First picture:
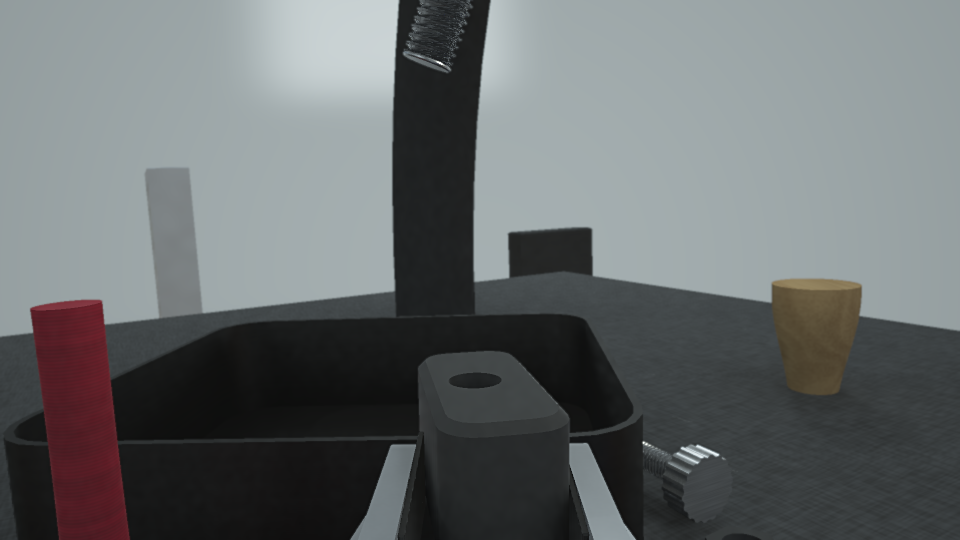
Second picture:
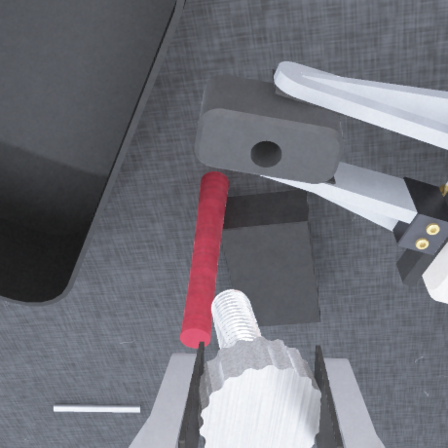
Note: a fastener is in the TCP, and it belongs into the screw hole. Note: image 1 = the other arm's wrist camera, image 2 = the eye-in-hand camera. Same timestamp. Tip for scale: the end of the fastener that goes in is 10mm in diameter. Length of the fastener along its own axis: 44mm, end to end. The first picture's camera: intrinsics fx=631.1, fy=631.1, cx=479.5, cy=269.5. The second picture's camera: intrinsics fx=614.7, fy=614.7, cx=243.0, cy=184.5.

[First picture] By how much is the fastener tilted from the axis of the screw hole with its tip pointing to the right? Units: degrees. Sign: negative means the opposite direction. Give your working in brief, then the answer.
Tip at (426, 63)
10 mm back along its center line: (443, 12)
If it were straight, that would be at (424, 10)
The difference has a component of 18.4 px to the right
At about 5.23 px/mm, that's 18.4 / 5.23 = 3.5 mm
Its back end leans asin(3.5 / 10) = 20° that way, so its tip points to the left
Answer: -20
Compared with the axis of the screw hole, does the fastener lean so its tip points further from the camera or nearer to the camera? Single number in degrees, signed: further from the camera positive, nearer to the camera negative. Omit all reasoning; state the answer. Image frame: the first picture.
5
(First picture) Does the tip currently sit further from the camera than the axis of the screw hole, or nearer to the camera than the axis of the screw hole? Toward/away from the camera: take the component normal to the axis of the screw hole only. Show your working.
The first picture: tip at (426, 63), screw hole at (475, 380)
The second picture: tip at (230, 305), screw hole at (266, 154)
Let g be the gap along the axis, d the offset away from the first picture's camera, and s the offset to the right in the first picture
s ≈ -8.0 mm
In the first picture it looks 60.6 mm out along the axis: 0.96 g + 0.29 d + 0.01 s = 60.6
In the second picture it looks -9.0 mm across the axis (right is positive): -0.94 d + 0.33 s = -9.0
Solving: g = 61.2 mm, d = 6.8 mm
Answer: further
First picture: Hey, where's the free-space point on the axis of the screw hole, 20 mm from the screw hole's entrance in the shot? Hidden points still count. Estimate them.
(473, 279)
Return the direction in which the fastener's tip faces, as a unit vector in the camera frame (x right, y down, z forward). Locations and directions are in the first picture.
[-0.34, 0.92, 0.18]
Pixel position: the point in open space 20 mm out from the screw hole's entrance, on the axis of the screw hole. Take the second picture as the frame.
(266, 191)
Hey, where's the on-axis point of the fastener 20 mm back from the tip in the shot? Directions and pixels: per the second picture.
(243, 350)
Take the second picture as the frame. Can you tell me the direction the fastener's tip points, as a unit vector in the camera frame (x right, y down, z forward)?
[-0.16, -0.31, 0.94]
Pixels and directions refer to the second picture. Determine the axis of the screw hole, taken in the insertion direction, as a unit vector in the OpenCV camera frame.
[0.03, -0.59, 0.80]
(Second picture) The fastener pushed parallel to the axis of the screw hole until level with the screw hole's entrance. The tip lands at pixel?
(239, 167)
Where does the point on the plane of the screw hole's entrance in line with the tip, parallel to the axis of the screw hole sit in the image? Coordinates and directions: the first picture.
(435, 371)
